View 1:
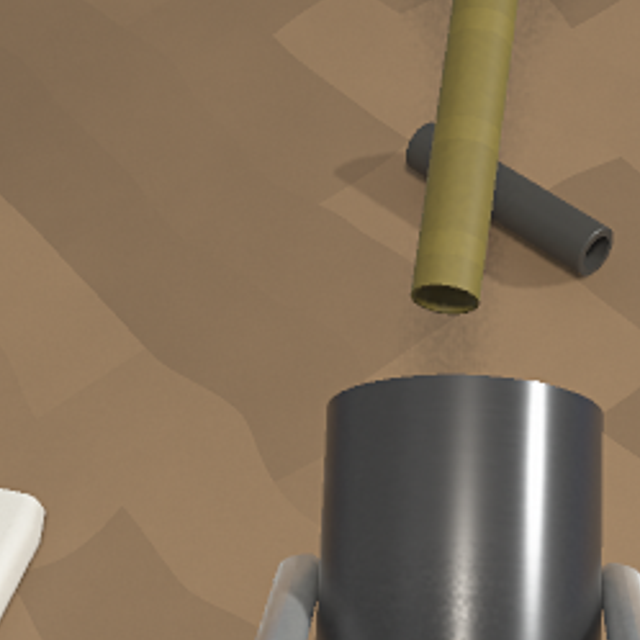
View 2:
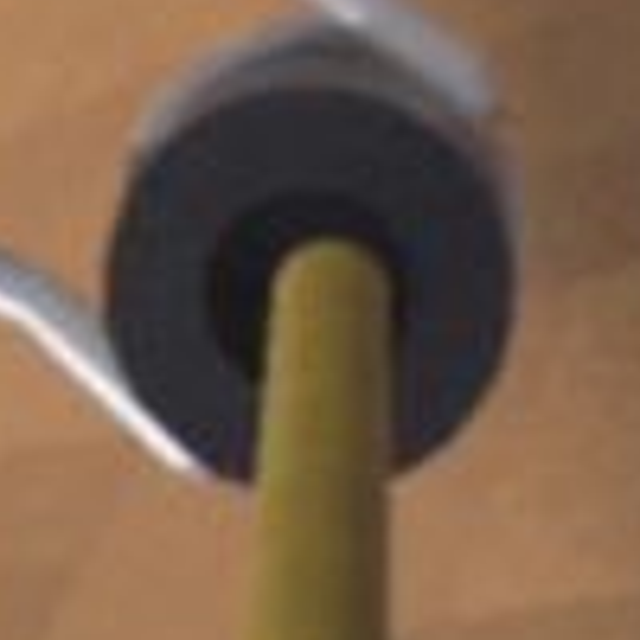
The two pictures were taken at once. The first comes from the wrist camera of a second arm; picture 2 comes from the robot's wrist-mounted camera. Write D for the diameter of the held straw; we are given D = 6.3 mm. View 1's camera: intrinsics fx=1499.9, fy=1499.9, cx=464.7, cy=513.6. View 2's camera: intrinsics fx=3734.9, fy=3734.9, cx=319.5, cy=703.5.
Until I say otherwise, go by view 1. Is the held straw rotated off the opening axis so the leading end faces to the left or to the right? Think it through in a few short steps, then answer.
Leading end at (444, 299)
20 mm back along its center line: (471, 105)
If it were straight, that would be at (451, 95)
The difference has a component of 19.8 px to the right
At about 10.71 px/mm, that's 19.8 / 10.71 = 1.8 mm
Its rear end leans asin(1.8 / 20) = 5° that way, so its leading end points to the left
So: left
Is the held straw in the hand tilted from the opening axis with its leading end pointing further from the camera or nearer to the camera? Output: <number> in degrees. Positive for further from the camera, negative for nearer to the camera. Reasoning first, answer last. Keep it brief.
Leading end at (444, 299)
20 mm back along its center line: (471, 105)
If it were straight, that would be at (451, 95)
The difference has a component of 7.9 px further from the camera
At about 5.06 px/mm, that's 7.9 / 5.06 = 1.6 mm
Its rear end leans asin(1.6 / 20) = 5° that way, so its leading end points nearer to the camera
So: -5
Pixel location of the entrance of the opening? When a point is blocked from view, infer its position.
(465, 415)
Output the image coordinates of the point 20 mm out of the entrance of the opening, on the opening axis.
(471, 203)
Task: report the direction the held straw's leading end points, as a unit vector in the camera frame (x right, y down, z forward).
[-0.12, 0.95, -0.28]
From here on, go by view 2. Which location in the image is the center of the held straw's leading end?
(332, 296)
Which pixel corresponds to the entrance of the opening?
(308, 294)
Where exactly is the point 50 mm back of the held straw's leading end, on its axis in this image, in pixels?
(317, 601)
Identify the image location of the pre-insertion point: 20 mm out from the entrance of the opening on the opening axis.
(298, 348)
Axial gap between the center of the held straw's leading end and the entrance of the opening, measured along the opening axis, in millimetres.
10.8 mm
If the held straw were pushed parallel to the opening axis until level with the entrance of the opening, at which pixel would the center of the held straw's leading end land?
(335, 269)
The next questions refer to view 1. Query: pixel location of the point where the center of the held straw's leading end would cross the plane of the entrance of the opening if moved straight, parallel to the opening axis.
(440, 415)
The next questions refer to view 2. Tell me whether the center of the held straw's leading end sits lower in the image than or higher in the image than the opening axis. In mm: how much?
higher, 1.5 mm
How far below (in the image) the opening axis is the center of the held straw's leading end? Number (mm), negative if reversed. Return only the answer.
-1.5
